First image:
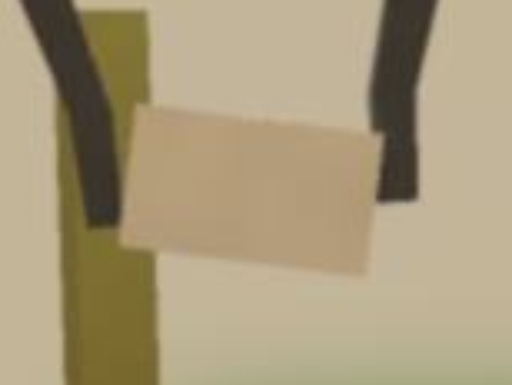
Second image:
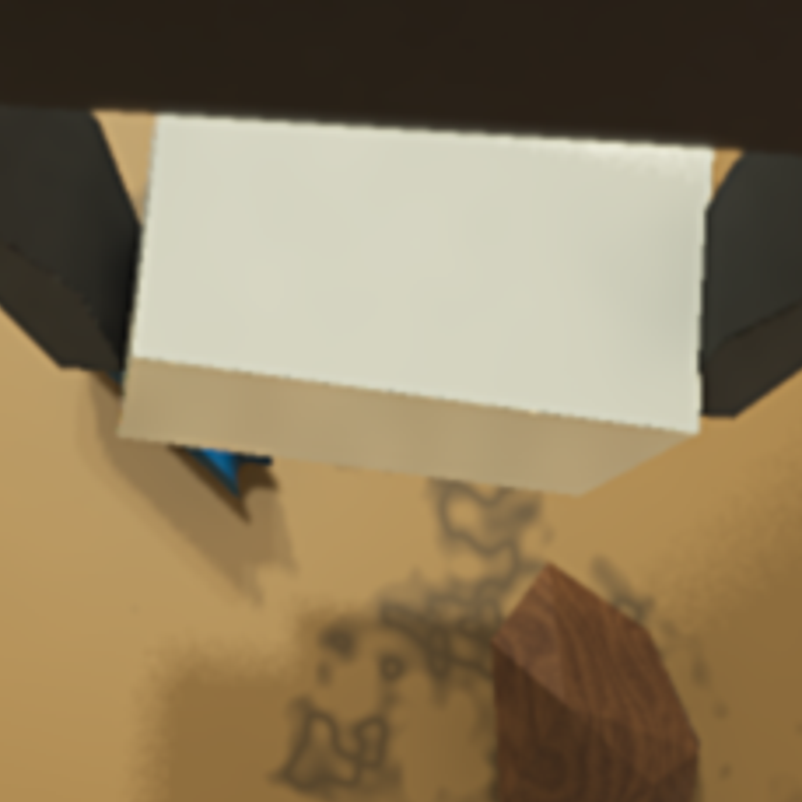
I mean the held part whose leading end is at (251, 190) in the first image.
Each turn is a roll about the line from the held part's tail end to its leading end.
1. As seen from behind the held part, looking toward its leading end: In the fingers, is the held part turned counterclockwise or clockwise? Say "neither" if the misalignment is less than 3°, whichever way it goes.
counterclockwise

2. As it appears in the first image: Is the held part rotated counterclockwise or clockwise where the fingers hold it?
clockwise
